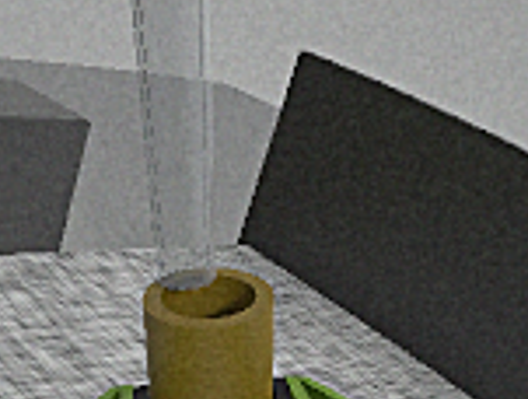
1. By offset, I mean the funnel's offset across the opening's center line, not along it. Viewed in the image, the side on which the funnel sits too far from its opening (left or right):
Left
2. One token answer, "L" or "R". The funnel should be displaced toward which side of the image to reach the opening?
R
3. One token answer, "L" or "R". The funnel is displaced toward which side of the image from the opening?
L
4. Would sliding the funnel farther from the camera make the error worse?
Yes
